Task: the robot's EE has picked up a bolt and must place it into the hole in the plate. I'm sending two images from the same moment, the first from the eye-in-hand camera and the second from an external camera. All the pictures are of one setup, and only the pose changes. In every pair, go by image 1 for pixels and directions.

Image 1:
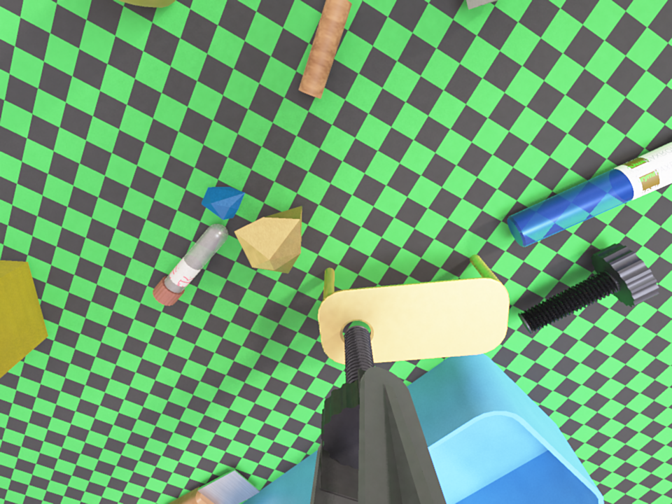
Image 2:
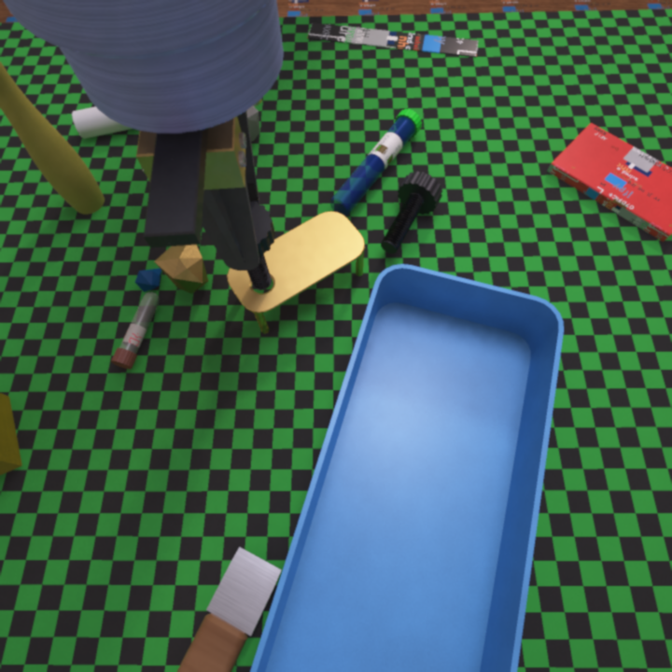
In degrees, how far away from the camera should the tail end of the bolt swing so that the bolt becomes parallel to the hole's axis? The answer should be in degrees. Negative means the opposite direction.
0

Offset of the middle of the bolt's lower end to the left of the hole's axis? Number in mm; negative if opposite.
0

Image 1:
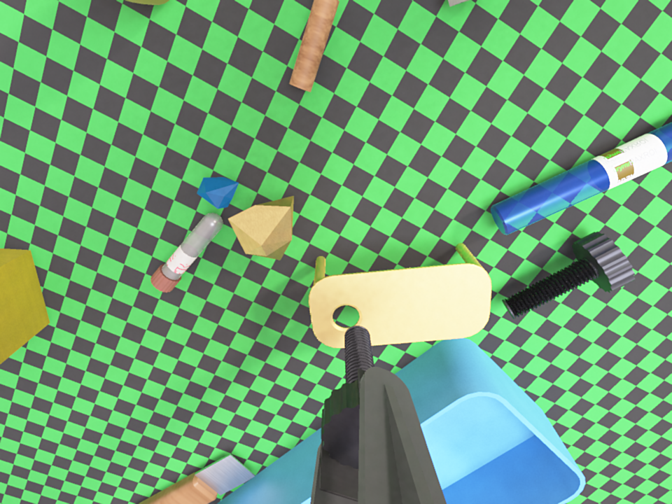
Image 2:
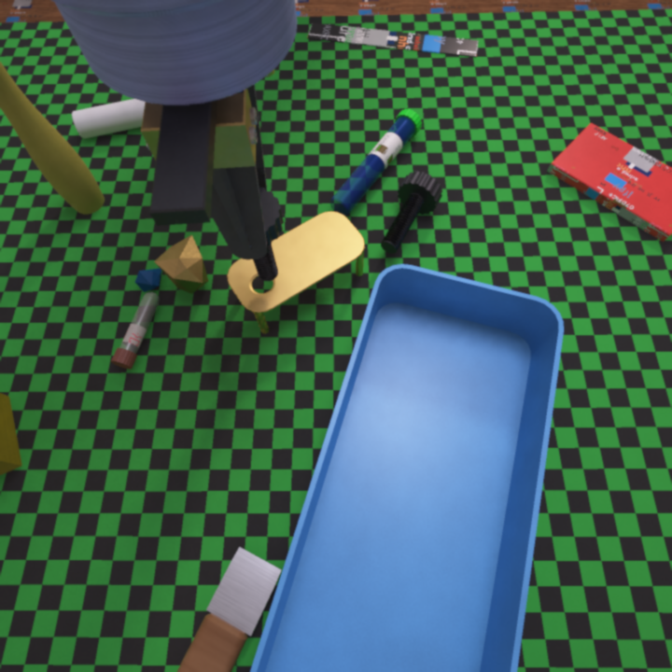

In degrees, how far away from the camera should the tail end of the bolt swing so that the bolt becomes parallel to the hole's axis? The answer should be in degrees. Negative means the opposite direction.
0

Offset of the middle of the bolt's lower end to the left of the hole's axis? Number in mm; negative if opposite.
-5

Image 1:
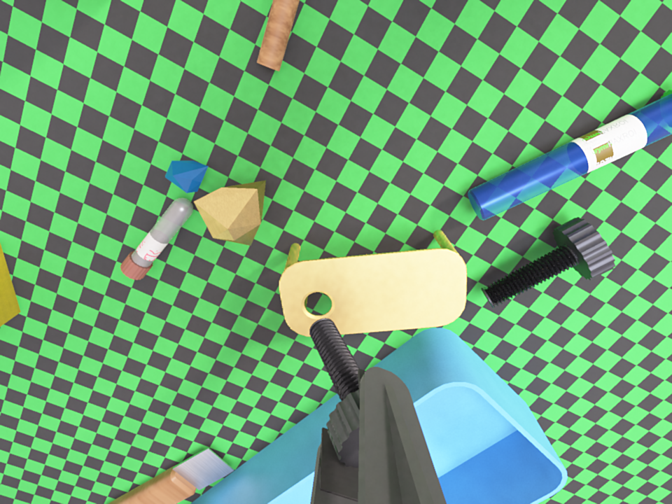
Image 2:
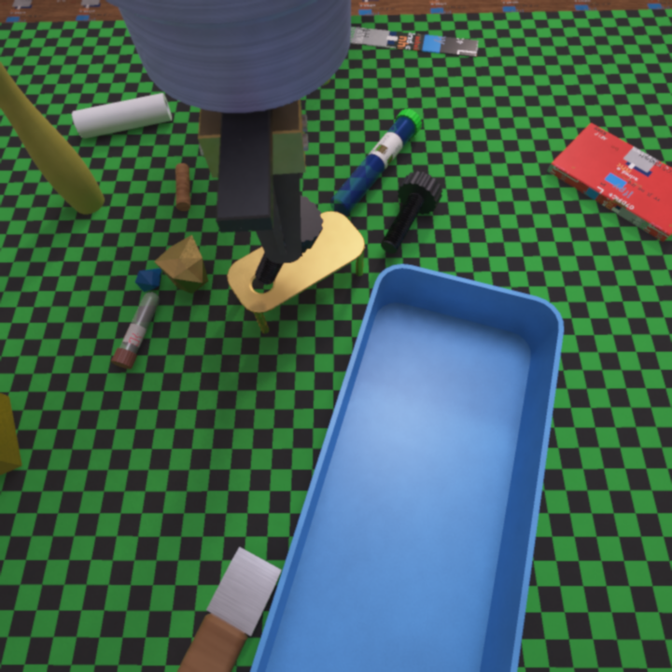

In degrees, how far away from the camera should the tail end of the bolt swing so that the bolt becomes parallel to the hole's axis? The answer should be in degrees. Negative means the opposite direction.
-8

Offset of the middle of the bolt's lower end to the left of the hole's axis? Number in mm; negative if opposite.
-2

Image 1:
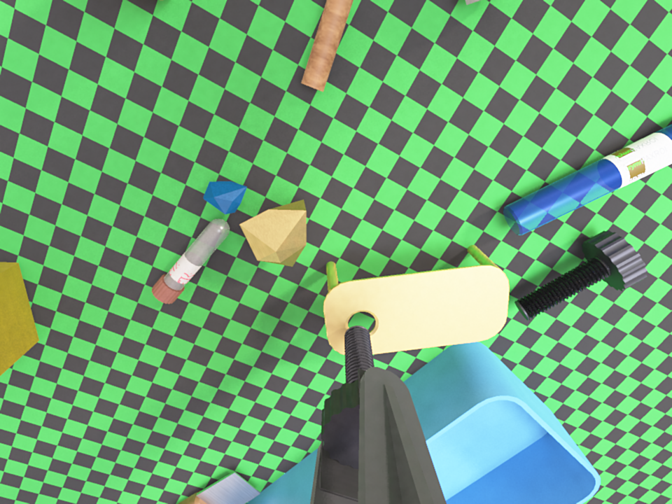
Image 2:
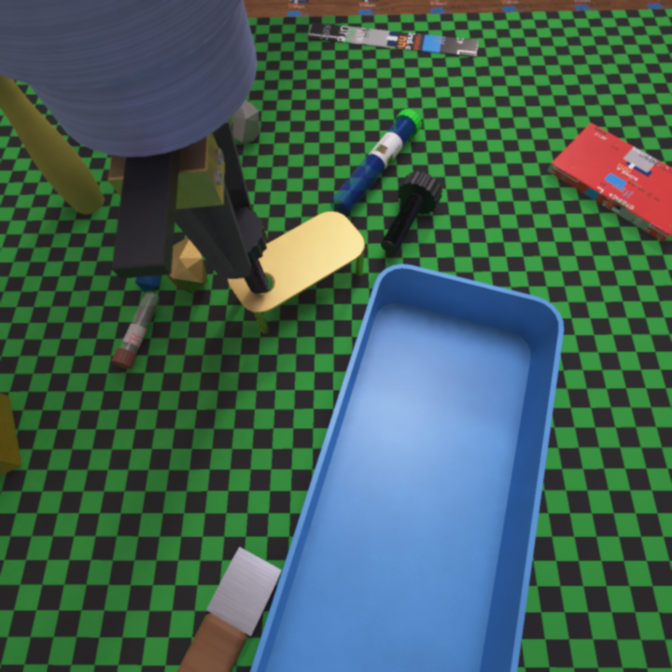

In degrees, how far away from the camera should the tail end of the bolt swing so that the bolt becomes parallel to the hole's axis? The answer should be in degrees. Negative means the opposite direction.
0

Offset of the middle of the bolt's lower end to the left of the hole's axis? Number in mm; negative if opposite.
3

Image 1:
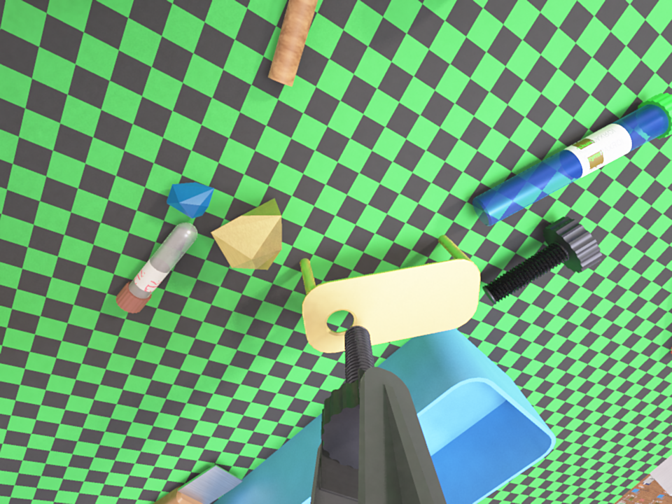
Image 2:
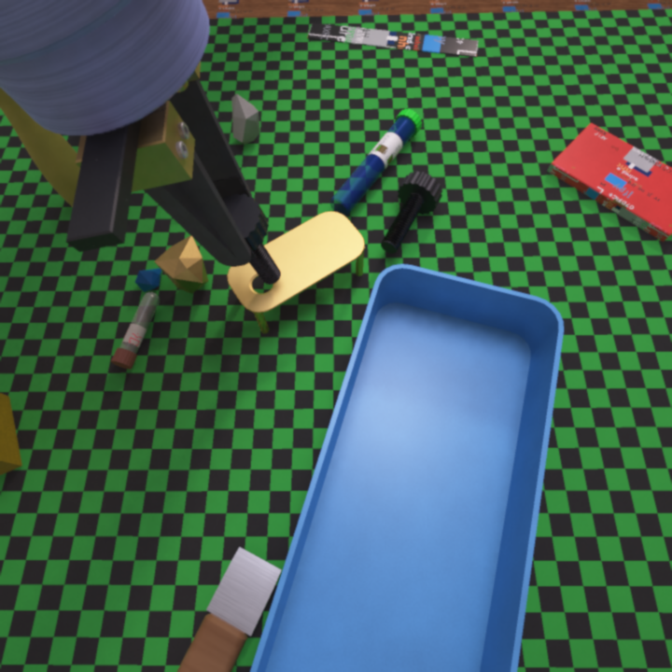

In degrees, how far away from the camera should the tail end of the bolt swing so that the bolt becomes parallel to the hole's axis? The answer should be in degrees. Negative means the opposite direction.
7

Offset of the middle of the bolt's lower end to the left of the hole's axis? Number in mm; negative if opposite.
-5
